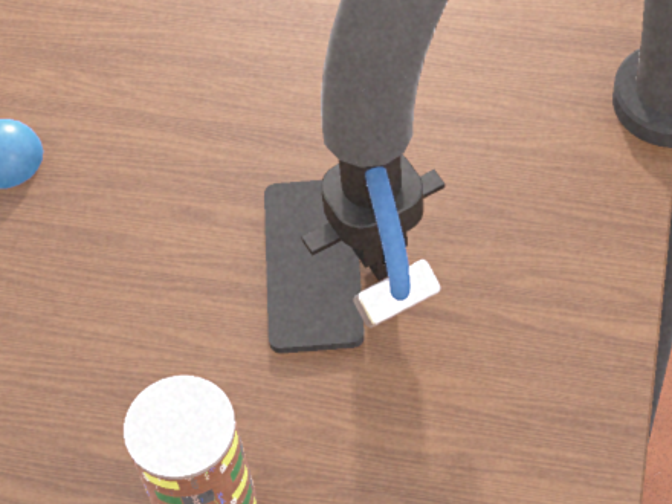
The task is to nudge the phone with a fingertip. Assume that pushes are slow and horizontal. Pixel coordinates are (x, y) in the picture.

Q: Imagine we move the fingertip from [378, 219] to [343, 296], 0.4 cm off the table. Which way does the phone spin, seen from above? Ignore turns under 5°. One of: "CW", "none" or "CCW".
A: CW
